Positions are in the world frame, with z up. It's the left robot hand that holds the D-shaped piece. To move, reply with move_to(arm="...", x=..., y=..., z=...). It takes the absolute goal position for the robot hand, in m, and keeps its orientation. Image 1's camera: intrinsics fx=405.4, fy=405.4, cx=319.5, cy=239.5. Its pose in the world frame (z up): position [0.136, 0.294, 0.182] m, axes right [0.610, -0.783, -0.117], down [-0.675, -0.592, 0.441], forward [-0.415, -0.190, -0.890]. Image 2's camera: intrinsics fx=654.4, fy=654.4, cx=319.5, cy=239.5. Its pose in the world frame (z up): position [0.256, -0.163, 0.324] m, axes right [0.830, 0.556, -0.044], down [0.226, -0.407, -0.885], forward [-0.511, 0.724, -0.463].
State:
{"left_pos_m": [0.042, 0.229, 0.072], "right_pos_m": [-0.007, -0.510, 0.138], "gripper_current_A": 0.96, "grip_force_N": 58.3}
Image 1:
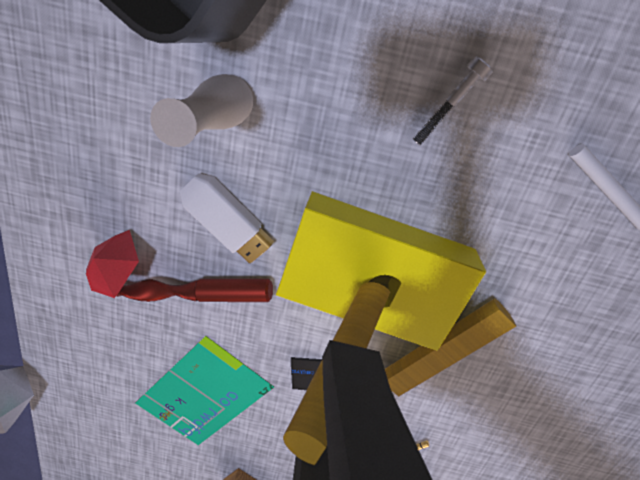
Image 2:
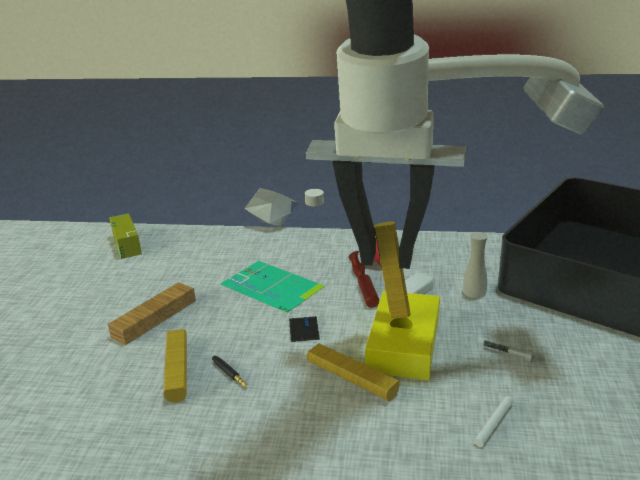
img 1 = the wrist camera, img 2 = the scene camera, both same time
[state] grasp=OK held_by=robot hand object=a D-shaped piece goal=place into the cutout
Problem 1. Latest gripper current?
0.96 A
